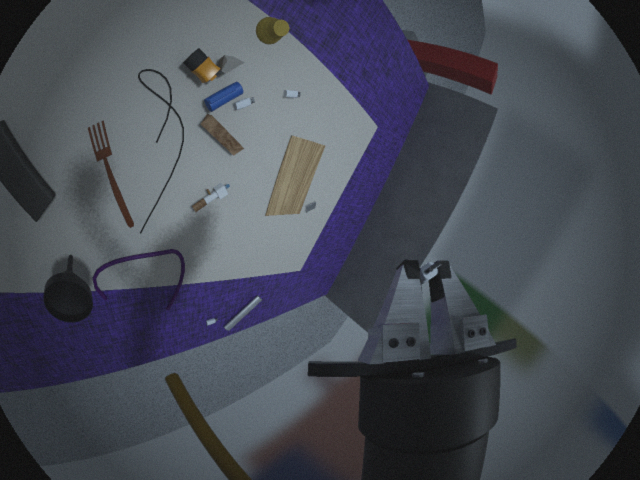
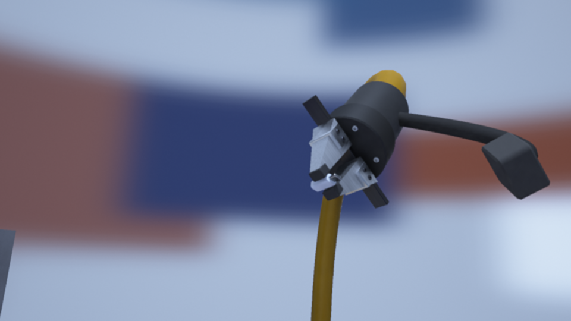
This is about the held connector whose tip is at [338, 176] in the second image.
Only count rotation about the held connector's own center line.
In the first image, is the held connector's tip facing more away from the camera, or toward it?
toward
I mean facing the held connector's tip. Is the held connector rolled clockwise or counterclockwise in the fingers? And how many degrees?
counterclockwise, 28.1°
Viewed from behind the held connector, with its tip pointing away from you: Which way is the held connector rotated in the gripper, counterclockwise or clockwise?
clockwise
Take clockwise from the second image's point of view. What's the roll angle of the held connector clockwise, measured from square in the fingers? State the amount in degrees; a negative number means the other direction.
-28.1
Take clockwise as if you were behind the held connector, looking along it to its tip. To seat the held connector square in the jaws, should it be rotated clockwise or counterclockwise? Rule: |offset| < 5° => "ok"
counterclockwise
